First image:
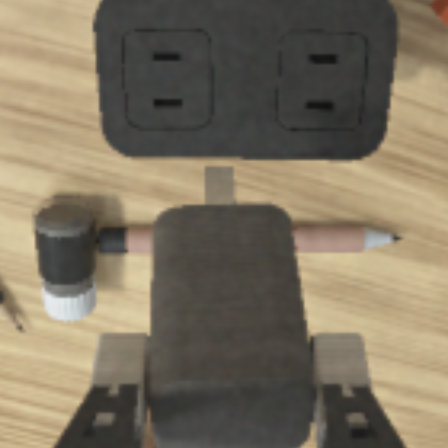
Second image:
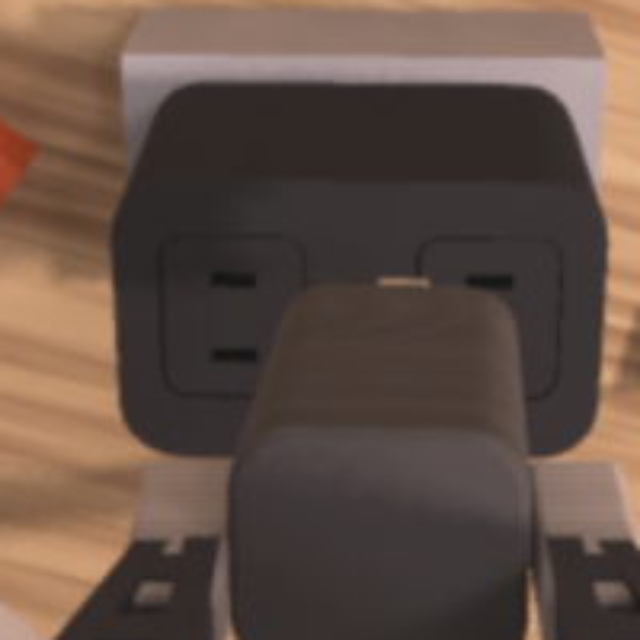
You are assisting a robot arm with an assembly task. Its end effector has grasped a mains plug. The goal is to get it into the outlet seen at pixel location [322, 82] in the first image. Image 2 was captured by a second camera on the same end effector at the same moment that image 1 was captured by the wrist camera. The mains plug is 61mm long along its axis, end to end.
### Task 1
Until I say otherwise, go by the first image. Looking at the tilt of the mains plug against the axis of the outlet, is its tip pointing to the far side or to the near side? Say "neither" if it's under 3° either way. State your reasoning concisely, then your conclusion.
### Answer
If it were straight, the mains plug would be seen about 32° from end-on
It's seen about 40° from end-on
Its tail end leans 40 - 32 = 8° to the far side, so its tip points to the near side
Answer: Near side
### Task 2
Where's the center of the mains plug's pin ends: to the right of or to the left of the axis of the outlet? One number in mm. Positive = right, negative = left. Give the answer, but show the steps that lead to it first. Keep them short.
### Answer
Tip at (218, 189), outlet at (322, 82)
Gap along the axis ≈ 29.2 mm
Pushed straight in, it lands at (220, 130)
Its miss has a component of 106.3 px left
Scale that way ≈ 3.97 px/mm
Offset = 106.3 / 3.97 = 26.8 mm
Answer: -26.8
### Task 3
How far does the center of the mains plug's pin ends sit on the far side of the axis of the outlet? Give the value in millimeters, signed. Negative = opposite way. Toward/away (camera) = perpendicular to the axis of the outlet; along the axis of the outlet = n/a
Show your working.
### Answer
The first image: tip at (218, 189), outlet at (322, 82)
The second image: tip at (404, 330), outlet at (233, 318)
Let g be the gap along the axis, d the offset away from the first image's camera, and s the offset to the right in the first image
s ≈ -26.8 mm
In the first image it looks 17.2 mm out along the axis: 0.41 g + 0.9 d + 0.16 s = 17.2
In the second image it looks -2.3 mm out along the axis: 0.48 g - 0.83 d + 0.28 s = -2.3
Solving: g = 29.2 mm, d = 10.6 mm
Answer: 10.6
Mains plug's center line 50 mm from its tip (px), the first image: (230, 373)
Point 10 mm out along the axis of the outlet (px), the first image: (326, 99)
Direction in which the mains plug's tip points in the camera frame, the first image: [-0.04, -0.74, 0.67]
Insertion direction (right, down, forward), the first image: [0.01, -0.63, 0.78]
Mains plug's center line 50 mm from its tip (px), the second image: (384, 505)
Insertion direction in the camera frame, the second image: [0.00, -0.32, 0.95]
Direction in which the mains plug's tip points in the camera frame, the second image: [0.05, -0.17, 0.98]
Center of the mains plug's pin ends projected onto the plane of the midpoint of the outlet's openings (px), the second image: (401, 234)
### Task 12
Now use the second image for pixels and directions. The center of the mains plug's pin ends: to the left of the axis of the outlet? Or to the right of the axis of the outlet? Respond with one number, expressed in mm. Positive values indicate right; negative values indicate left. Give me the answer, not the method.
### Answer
23.9
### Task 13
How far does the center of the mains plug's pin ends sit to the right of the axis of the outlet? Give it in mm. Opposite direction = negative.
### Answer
23.9
